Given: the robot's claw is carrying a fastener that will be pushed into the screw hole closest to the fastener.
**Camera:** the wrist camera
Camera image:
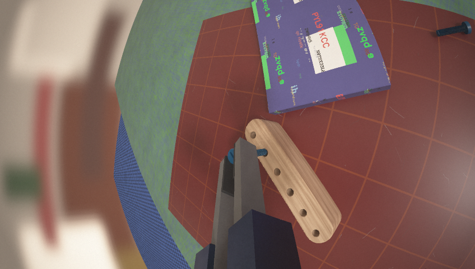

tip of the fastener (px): (264,151)
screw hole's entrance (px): (264,152)
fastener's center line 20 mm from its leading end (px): (250,153)
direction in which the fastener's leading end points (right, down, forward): [0.65, 0.00, 0.76]
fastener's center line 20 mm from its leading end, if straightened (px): (250,153)
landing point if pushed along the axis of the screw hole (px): (264,151)
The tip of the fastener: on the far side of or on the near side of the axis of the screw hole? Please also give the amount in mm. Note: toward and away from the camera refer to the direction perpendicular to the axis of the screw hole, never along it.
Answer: 0.2 mm to the near side
